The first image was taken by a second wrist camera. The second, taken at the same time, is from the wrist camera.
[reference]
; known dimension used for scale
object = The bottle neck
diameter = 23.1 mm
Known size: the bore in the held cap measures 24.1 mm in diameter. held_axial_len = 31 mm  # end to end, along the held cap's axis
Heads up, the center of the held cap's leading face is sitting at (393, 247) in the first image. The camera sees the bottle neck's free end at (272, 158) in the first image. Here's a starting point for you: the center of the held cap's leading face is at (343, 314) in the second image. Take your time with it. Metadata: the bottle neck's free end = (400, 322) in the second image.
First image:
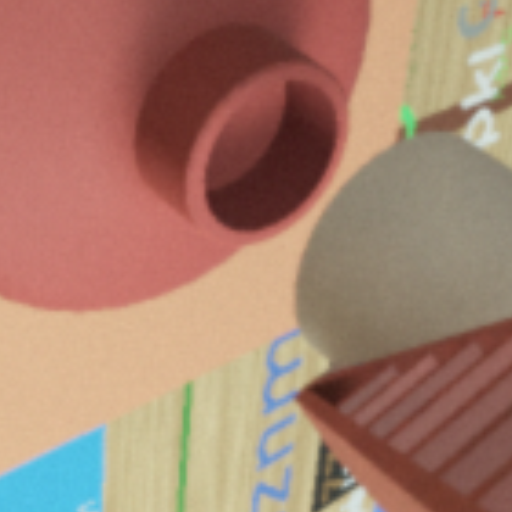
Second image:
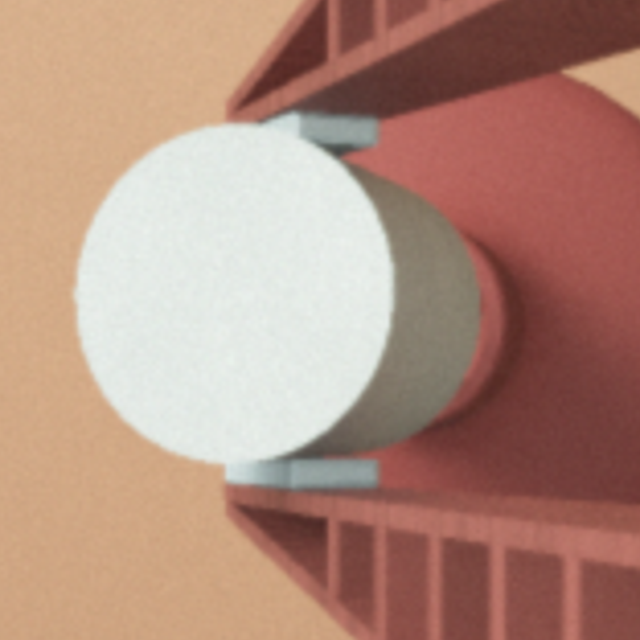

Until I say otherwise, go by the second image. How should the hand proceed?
It's lined up and straight, so push it straight on.
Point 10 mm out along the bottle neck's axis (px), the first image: (329, 200)
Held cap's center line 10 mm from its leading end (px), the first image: (457, 295)
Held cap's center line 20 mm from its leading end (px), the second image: (275, 302)
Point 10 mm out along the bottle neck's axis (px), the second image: (375, 317)
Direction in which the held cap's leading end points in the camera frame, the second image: [0.36, 0.00, 0.93]
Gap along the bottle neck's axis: 20.4 mm
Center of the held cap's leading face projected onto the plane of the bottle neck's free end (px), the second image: (398, 324)
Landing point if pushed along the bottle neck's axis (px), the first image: (274, 158)
